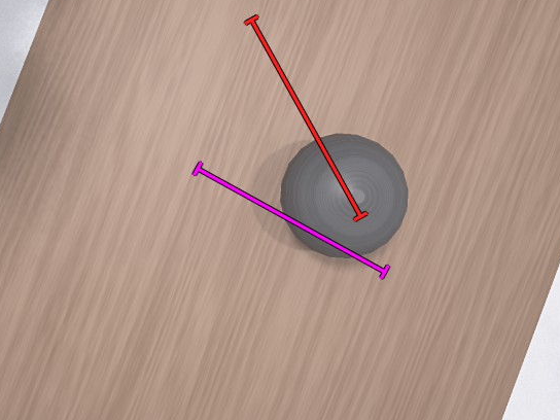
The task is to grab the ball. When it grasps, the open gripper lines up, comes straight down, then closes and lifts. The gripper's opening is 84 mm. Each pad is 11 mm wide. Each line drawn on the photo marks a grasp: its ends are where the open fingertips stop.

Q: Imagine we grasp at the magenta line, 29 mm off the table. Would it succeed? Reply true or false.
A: false
